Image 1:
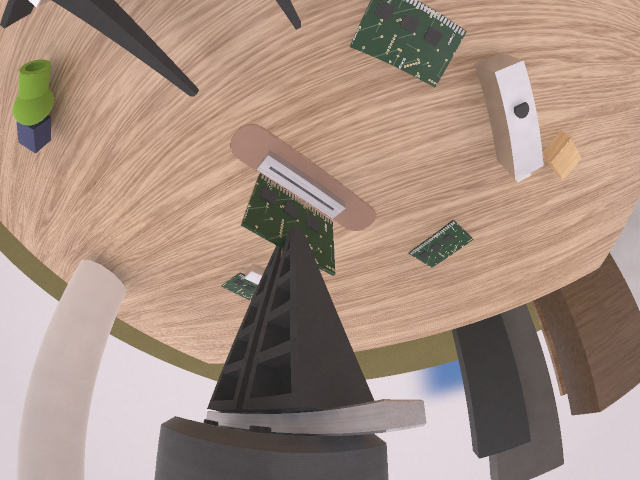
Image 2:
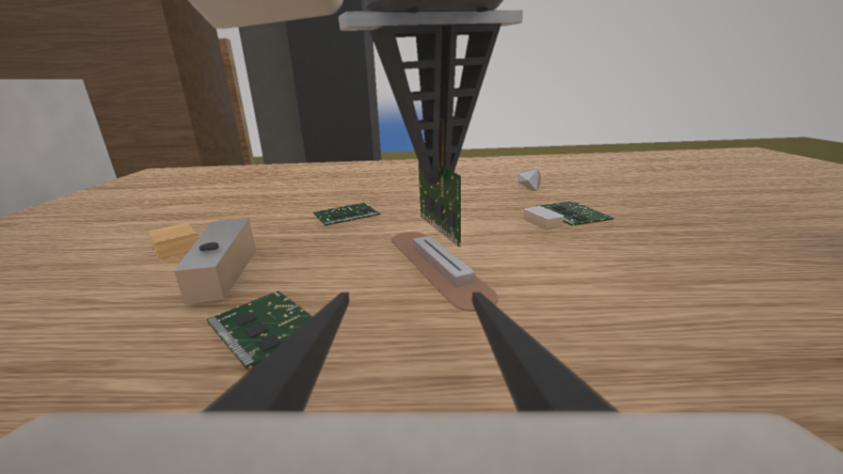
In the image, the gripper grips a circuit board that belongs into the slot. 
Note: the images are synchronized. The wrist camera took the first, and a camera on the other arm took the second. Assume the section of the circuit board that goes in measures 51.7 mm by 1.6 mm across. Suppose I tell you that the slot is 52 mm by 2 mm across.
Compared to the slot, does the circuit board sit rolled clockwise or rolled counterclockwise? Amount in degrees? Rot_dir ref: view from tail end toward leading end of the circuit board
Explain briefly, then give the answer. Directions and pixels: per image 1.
Across its leading end, its midline runs from (260, 174) to (331, 221)
Matched to the slot, that would run from (260, 174) to (331, 221)
So it's rolled about 0°
So: 0 deg
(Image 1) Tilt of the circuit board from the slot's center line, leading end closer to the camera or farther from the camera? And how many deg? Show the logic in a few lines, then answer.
Leading end at (297, 198)
20 mm back along its center line: (295, 222)
If it were straight, that would be at (295, 223)
The difference has a component of 1.1 px closer to the camera
At about 1.44 px/mm, that's 1.1 / 1.44 = 0.8 mm
Its tail end leans asin(0.8 / 20) = 2° that way, so its leading end points farther from the camera
So: farther, 2 deg
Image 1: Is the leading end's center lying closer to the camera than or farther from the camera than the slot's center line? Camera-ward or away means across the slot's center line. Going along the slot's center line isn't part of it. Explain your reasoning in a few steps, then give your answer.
Image 1: leading end at (297, 198), slot at (303, 189)
Image 2: leading end at (438, 230), slot at (440, 253)
Let g be the gap along the axis, d the offset away from image 1's camera, and s the offset to the right in image 1
s ≈ -2.8 mm
In image 1 it looks 5.5 mm out along the axis: 0.59 g + 0.81 d + 0.01 s = 5.5
In image 2 it looks 14.1 mm out along the axis: 0.91 g + 0.37 d + 0.21 s = 14.1
Solving: g = 19.0 mm, d = -7.0 mm
So: closer
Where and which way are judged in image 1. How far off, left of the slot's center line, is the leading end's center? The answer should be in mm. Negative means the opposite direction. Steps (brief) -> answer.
Leading end at (297, 198), slot at (303, 189)
Gap along the axis ≈ 19.2 mm
Pushed straight in, it lands at (299, 179)
Its miss has a component of 4.5 px left
Scale that way ≈ 1.6 px/mm
Offset = 4.5 / 1.6 = 2.8 mm
So: 2.8
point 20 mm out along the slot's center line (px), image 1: (301, 210)
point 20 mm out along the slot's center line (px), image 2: (440, 224)
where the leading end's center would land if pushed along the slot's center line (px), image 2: (439, 259)
